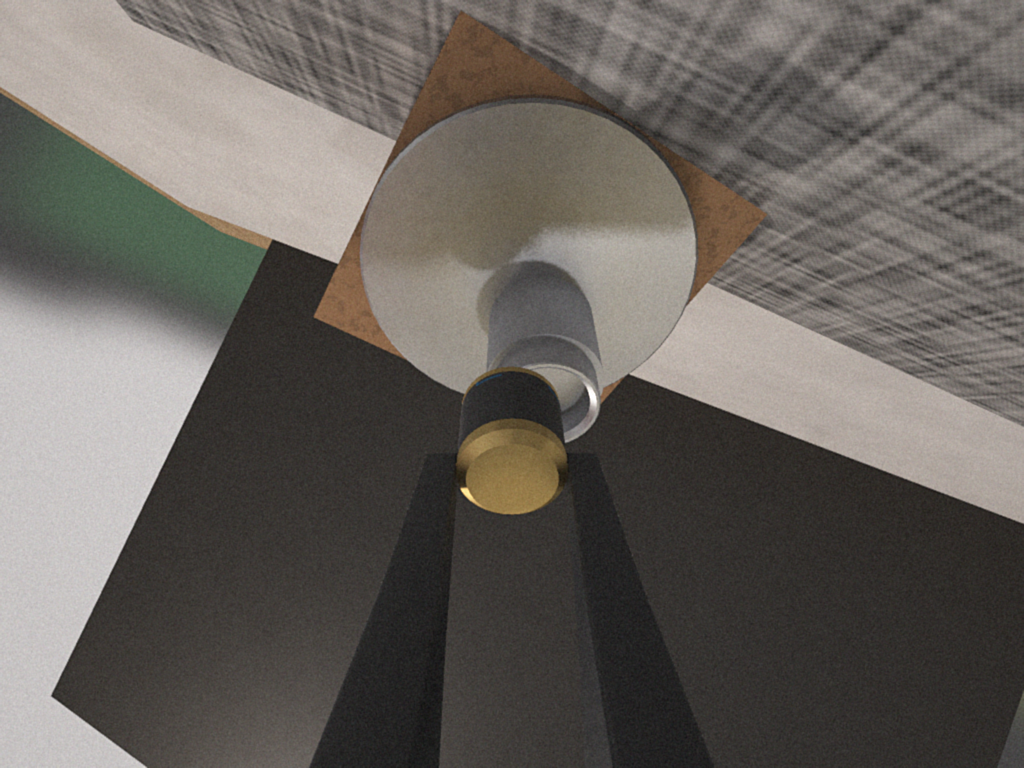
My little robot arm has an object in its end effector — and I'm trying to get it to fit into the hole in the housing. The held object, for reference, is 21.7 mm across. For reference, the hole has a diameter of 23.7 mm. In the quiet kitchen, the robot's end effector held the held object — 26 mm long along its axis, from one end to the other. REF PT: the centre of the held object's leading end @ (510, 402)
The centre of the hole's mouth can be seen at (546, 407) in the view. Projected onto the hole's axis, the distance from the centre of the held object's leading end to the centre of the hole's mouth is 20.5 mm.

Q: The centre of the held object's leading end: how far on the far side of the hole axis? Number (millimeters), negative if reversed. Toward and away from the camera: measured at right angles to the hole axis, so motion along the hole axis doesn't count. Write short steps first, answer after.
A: Leading end at (510, 402), hole at (546, 407)
Gap along the axis ≈ 20.5 mm
Pushed straight in, it lands at (511, 351)
Its miss has a component of 57.2 px towards the camera
Scale that way ≈ 3.09 px/mm
Offset = 57.2 / 3.09 = 18.5 mm
=> -18.5
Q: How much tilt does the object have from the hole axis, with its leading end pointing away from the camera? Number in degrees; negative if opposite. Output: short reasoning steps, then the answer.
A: If it were straight, the object would be seen about 39° from end-on
It's seen about 35° from end-on
Its back end leans 39 - 35 = 4° towards the camera, so its leading end points away from the camera
=> 4
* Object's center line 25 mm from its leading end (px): (512, 477)
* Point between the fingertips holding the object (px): (511, 460)
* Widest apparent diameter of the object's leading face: 78 px
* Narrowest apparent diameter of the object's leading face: 64 px
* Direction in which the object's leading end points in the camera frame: [-0.01, -0.55, 0.84]
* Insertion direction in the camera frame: [0.00, -0.61, 0.79]
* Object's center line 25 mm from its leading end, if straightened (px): (510, 484)
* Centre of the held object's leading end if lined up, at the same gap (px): (550, 461)
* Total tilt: 4°
